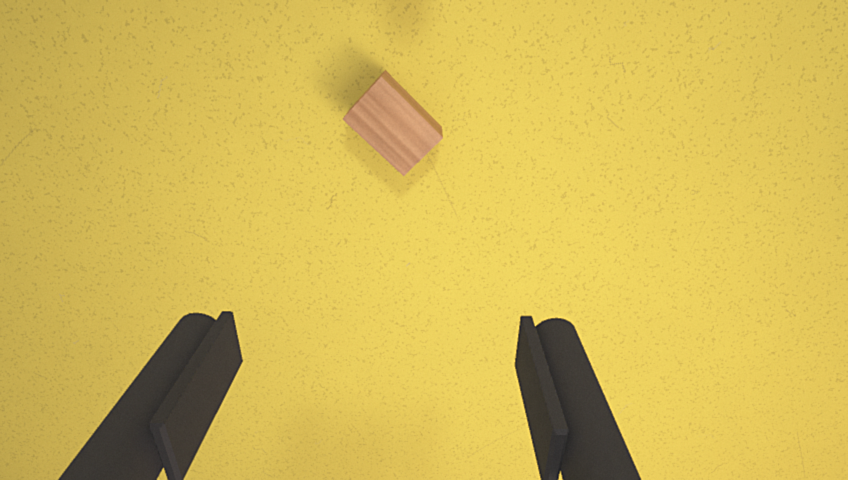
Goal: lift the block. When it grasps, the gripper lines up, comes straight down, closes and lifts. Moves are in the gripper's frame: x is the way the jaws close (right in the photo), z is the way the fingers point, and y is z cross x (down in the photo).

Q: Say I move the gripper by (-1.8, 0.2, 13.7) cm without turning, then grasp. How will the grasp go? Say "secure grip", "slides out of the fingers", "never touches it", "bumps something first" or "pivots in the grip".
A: bumps something first

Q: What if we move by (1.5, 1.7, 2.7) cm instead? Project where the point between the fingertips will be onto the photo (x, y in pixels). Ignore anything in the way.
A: (456, 324)

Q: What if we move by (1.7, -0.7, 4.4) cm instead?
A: (466, 198)
